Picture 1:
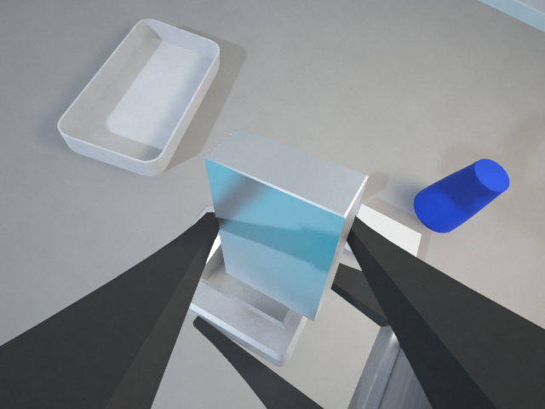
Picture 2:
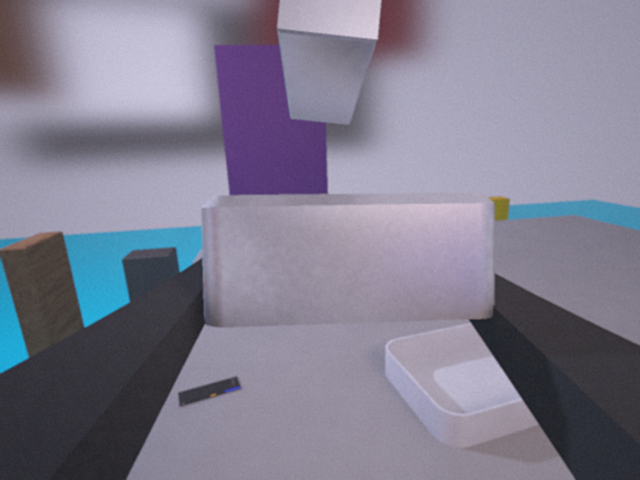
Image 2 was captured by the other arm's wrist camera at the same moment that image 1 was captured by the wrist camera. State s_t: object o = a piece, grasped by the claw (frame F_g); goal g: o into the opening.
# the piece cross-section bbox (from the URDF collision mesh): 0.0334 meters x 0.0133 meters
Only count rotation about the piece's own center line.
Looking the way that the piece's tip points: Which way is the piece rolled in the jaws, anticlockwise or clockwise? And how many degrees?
clockwise, 30°

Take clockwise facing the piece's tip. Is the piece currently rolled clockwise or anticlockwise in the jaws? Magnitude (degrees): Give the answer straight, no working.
anticlockwise, 30°

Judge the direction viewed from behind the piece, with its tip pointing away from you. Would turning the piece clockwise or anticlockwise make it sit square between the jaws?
anticlockwise
